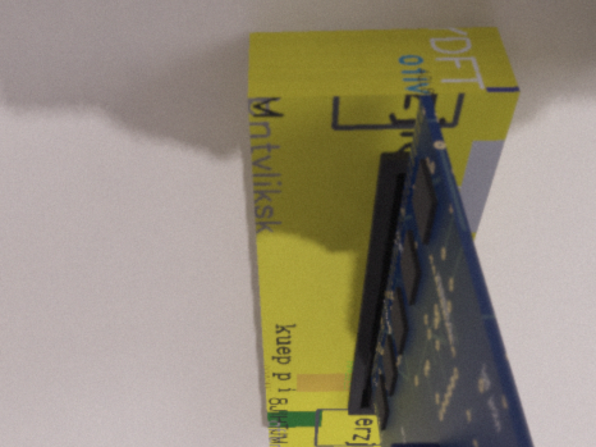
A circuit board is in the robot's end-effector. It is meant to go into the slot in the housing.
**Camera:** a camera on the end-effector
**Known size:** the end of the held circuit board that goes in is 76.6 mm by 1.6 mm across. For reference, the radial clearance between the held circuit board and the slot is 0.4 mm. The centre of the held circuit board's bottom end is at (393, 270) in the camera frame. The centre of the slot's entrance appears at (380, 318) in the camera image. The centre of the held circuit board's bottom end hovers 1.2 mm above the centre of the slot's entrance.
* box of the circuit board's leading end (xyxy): [371, 103, 428, 374]
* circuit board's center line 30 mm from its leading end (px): (417, 396)
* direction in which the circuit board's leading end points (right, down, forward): [-0.04, -0.83, 0.56]
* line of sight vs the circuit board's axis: 48°
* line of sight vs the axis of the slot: 51°
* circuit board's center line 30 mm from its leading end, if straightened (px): (411, 396)
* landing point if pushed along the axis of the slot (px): (392, 266)

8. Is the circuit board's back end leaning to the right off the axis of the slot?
yes

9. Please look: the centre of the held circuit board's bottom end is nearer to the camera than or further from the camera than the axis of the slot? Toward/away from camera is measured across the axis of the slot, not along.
nearer

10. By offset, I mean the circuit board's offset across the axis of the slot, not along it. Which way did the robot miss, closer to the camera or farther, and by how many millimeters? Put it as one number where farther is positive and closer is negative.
-16 mm
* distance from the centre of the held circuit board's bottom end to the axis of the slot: 16 mm
